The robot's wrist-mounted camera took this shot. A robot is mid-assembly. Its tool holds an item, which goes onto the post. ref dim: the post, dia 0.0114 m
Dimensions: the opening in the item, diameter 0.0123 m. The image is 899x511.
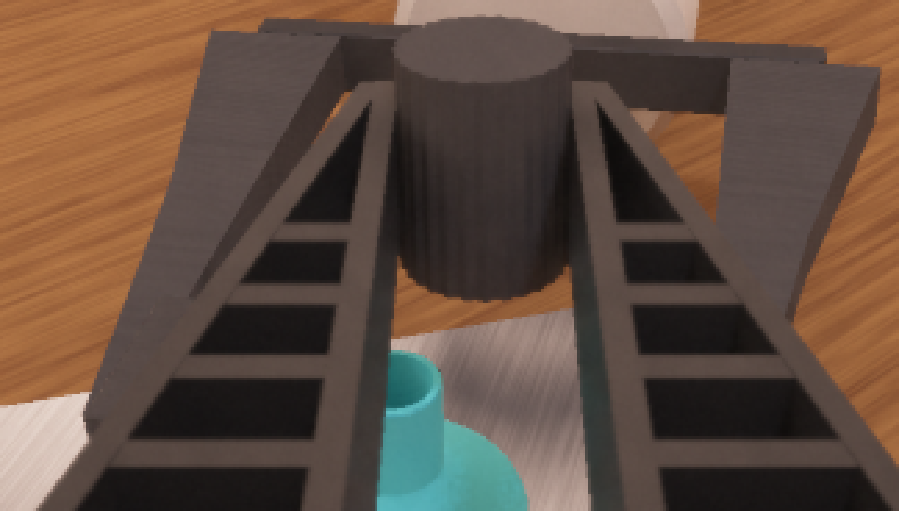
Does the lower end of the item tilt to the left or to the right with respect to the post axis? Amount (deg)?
0°
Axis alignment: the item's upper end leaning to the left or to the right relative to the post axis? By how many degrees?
0°
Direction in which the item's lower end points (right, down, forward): [0.01, 0.92, 0.39]
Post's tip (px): (391, 381)
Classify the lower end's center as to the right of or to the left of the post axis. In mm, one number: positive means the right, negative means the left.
10.3
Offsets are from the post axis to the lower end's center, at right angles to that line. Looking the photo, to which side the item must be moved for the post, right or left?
Left
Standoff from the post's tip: 16.5 mm
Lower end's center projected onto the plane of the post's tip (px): (484, 380)
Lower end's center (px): (484, 256)
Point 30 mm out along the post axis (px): (382, 146)
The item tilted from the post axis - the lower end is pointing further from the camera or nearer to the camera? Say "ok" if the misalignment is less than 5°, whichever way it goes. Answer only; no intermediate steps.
ok
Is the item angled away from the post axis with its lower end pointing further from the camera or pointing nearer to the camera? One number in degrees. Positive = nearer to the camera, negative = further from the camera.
4
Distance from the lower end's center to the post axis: 10.3 mm
